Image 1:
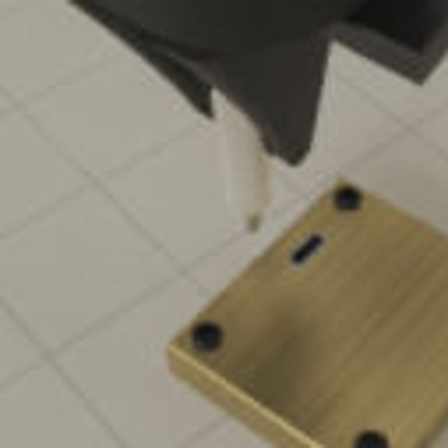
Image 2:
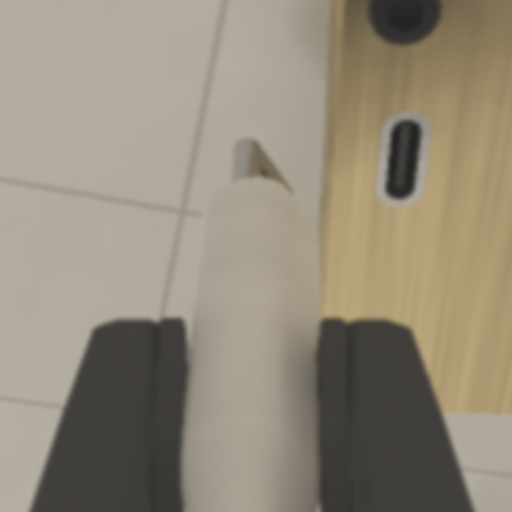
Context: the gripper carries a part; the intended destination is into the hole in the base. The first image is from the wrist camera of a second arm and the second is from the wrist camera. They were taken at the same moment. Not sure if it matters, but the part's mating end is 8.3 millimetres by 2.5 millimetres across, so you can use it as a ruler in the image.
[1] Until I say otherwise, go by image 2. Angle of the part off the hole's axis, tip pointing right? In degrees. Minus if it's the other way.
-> +1.2
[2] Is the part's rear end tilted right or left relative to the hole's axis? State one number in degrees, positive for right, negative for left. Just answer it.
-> -1.2
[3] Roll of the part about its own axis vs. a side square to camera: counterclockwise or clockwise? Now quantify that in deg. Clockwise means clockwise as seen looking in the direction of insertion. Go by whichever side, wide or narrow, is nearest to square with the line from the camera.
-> Counterclockwise, 31.8°
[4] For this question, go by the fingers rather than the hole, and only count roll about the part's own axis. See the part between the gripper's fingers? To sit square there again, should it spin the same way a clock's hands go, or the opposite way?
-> It should spin the same way as a clock's hands, by 30.4°.
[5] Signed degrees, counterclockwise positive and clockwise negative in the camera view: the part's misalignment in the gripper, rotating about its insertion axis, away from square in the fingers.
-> 30.4°
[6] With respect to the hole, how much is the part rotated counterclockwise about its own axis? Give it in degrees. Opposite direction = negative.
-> +30.3
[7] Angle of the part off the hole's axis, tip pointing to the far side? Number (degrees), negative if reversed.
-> -4.7
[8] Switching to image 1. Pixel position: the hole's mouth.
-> [307, 249]
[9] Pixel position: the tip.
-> [255, 216]
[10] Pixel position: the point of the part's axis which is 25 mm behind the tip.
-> [243, 127]
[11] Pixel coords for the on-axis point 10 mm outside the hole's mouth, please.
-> [308, 214]
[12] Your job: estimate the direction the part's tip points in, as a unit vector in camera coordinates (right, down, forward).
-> [0.06, 0.56, 0.83]
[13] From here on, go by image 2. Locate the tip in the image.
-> [263, 170]
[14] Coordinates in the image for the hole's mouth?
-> [403, 160]
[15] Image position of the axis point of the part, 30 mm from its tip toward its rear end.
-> [252, 434]
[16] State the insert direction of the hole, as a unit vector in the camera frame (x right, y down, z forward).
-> [0.02, -0.73, 0.68]
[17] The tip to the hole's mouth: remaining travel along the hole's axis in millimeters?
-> 1.1 mm
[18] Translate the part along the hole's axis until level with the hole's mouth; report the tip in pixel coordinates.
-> [264, 162]
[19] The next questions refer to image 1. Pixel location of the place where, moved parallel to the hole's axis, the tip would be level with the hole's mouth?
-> [255, 220]
